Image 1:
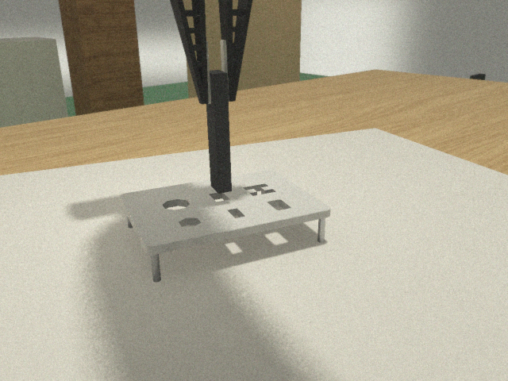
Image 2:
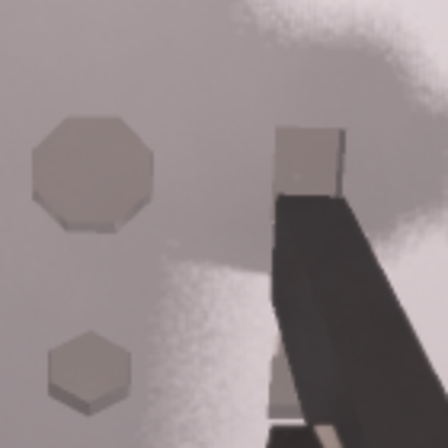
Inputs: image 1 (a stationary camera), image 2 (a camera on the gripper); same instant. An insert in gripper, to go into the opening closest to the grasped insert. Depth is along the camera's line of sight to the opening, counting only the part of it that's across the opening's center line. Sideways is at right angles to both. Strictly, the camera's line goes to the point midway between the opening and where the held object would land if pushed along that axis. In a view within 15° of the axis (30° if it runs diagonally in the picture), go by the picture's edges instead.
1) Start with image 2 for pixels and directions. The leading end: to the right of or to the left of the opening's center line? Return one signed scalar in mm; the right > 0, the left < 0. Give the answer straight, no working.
-4.6

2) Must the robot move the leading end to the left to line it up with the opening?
no

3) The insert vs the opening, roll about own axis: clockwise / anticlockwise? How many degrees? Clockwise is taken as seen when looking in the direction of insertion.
0.0 deg

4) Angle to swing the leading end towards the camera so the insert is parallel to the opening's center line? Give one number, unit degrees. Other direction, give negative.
-0.2

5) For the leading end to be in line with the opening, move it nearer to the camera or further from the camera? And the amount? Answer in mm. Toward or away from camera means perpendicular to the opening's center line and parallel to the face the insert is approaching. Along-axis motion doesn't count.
6.3 mm nearer

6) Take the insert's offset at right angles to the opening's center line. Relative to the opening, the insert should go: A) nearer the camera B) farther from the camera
A
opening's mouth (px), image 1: (219, 196)
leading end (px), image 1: (221, 188)
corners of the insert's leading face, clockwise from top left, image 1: (210, 186), (223, 183), (231, 191), (218, 193)
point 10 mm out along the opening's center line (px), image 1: (218, 184)
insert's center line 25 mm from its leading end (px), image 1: (219, 156)
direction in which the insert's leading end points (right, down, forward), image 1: [0.02, 0.92, 0.38]
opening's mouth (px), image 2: (307, 180)
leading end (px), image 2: (306, 246)
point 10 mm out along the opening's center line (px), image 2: (317, 198)
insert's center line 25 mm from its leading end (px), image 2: (330, 307)
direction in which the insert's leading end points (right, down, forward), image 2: [-0.01, -0.42, 0.91]
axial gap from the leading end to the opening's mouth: 9.4 mm
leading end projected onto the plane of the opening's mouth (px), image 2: (298, 228)
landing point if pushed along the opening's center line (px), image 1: (221, 200)
